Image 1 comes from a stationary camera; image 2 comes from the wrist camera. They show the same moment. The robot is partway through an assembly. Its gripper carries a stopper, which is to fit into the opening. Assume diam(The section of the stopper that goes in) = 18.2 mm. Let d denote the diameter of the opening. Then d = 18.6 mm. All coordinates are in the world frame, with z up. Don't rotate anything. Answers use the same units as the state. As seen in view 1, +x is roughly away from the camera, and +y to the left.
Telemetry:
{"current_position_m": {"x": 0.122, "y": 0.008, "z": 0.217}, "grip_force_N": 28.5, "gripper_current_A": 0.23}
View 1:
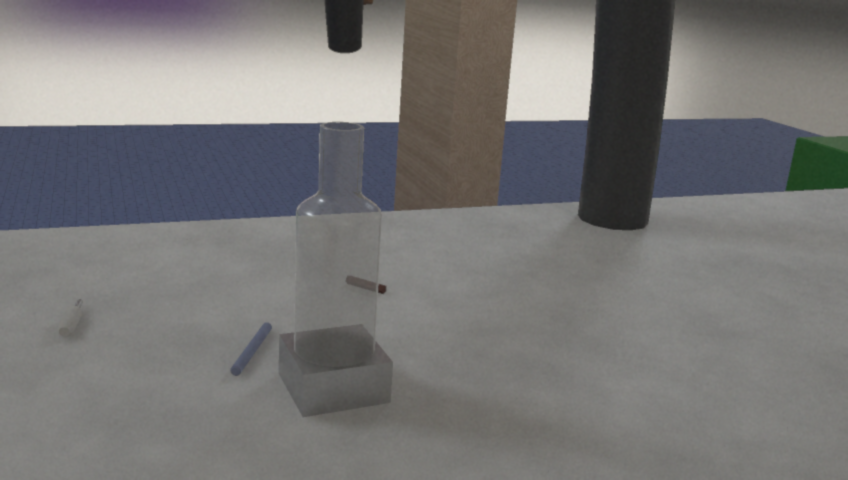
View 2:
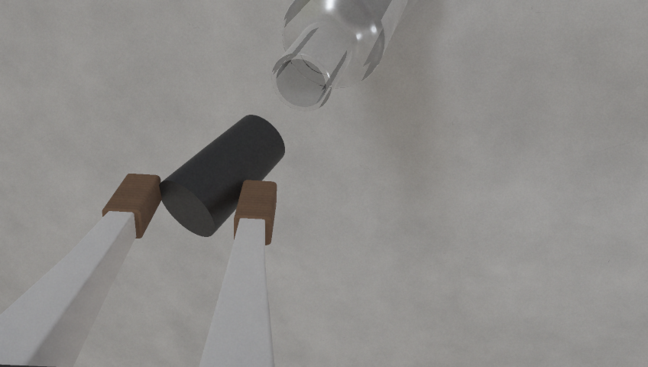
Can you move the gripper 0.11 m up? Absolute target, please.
{"x": 0.122, "y": 0.008, "z": 0.327}
